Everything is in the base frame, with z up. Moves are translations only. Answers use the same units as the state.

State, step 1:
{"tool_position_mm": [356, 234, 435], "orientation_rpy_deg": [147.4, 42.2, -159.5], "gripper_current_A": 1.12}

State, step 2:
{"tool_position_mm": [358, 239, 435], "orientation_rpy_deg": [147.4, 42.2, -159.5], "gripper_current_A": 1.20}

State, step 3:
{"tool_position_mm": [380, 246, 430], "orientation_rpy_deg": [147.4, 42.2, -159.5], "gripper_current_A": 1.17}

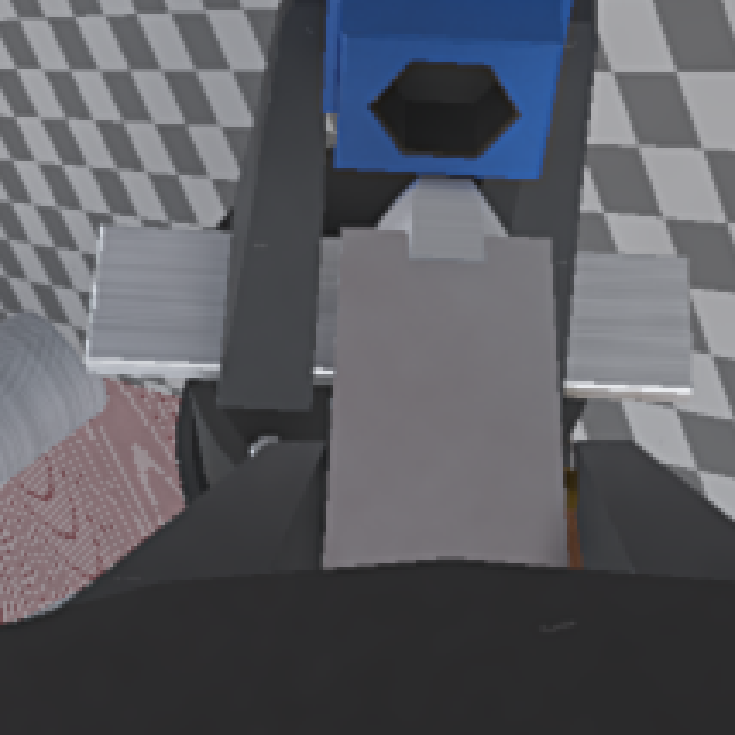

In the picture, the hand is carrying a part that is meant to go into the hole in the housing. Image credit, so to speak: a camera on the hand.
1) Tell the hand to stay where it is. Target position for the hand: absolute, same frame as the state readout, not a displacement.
[380, 246, 430]
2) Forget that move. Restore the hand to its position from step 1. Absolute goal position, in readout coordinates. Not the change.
[356, 234, 435]
